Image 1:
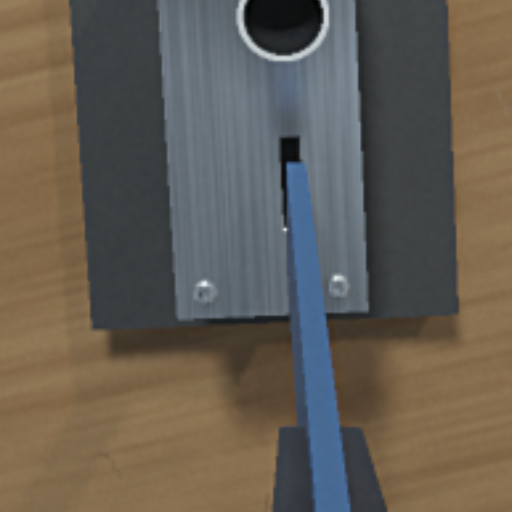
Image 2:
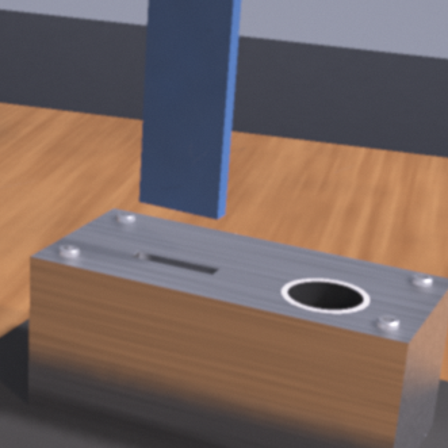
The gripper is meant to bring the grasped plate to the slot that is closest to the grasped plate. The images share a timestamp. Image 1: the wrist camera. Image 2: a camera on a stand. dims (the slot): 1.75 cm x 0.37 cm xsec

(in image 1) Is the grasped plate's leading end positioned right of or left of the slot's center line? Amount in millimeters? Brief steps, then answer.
Tip at (295, 210), slot at (291, 183)
Gap along the axis ≈ 11.3 mm
Pushed straight in, it lands at (293, 179)
Its miss has a component of 1.9 px right
Scale that way ≈ 5.43 px/mm
Offset = 1.9 / 5.43 = 0.3 mm
So: 0.3 mm right

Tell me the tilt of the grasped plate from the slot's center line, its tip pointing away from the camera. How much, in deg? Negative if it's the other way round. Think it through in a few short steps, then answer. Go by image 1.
Tip at (295, 210)
50 mm back along its center line: (315, 417)
If it were straight, that would be at (313, 417)
The difference has a component of 0.1 px away from the camera
At about 7.72 px/mm, that's 0.1 / 7.72 = 0.0 mm
Its rear end leans asin(0.0 / 50) = 0° that way
So: 0

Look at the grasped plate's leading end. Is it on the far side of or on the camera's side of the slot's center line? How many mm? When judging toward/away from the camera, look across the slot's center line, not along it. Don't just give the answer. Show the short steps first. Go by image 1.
Image 1: tip at (295, 210), slot at (291, 183)
Image 2: tip at (181, 209), slot at (174, 262)
Let g be the gap along the axis, d the offset away from image 1's camera, and s the offset to the right in image 1
s ≈ 0.3 mm
In image 1 it looks 4.3 mm out along the axis: 0.45 g + 0.89 d = 4.3
In image 2 it looks 10.4 mm out along the axis: 0.93 g + 0.13 d - 0.33 s = 10.4
Solving: g = 11.4 mm, d = -0.9 mm
So: 0.9 mm to the camera's side
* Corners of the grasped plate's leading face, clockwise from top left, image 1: (286, 162), (305, 162), (305, 258), (285, 258)
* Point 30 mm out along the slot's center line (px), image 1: (299, 277)
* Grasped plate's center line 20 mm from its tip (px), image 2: (187, 108)
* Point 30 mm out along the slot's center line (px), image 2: (184, 113)
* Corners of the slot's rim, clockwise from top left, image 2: (131, 256), (139, 250), (219, 268), (211, 274)
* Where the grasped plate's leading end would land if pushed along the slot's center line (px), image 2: (178, 263)
